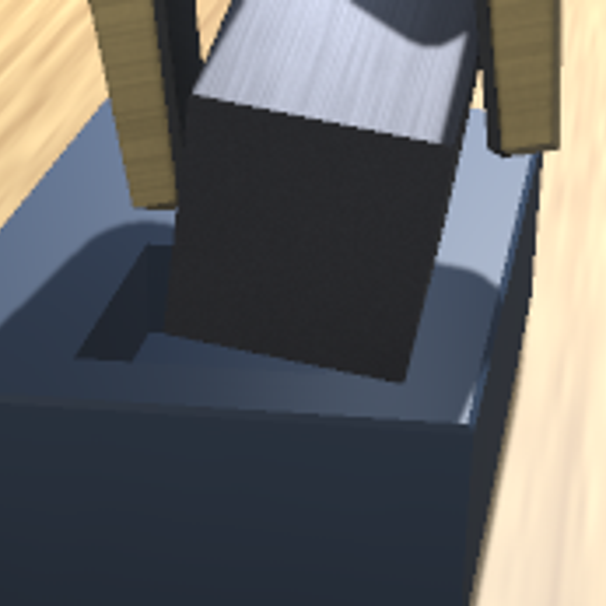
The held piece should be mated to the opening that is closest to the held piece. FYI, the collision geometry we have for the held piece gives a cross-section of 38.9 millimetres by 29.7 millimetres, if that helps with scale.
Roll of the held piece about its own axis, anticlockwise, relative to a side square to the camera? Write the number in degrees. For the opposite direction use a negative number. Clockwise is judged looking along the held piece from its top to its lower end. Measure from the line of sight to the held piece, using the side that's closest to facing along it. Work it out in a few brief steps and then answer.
Across its lower end, its midline runs from [197, 249] to [426, 296]
Square to the camera, that would run from [195, 254] to [427, 291]
So it's rolled about 5° clockwise
=> -5
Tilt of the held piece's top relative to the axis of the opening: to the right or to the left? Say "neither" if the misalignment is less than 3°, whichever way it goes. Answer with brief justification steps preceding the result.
Lower end at [311, 272]
30 mm back along its center line: [348, 48]
If it were straight, that would be at [315, 24]
The difference has a component of 32.5 px to the right
At about 8.63 px/mm, that's 32.5 / 8.63 = 3.8 mm
Its top leans asin(3.8 / 30) = 7° that way, so its lower end points to the left
=> right
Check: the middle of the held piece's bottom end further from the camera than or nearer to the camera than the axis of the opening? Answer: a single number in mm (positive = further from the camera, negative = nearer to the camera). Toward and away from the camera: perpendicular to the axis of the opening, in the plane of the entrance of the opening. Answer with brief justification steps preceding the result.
Lower end at [311, 272], opening at [229, 304]
Gap along the axis ≈ 7.3 mm
Pushed straight in, it lands at [310, 327]
Its miss has a component of 24.1 px nearer to the camera
Scale that way ≈ 2.93 px/mm
Offset = 24.1 / 2.93 = 8.2 mm
=> -8.2
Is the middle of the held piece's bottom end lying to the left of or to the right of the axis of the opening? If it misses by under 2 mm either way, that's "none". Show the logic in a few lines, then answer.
Lower end at [311, 272], opening at [229, 304]
Gap along the axis ≈ 7.3 mm
Pushed straight in, it lands at [310, 327]
Its miss has a component of 81.4 px to the right
Scale that way ≈ 7.69 px/mm
Offset = 81.4 / 7.69 = 10.6 mm
=> right
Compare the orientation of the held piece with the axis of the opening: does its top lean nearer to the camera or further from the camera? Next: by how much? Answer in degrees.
13° nearer
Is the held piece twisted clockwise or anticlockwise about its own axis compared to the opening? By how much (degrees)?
0°
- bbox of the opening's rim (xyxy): [73, 244, 370, 374]
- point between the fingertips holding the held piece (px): [346, 178]
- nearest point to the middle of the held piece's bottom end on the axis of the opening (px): [228, 250]
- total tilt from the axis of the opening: 15°
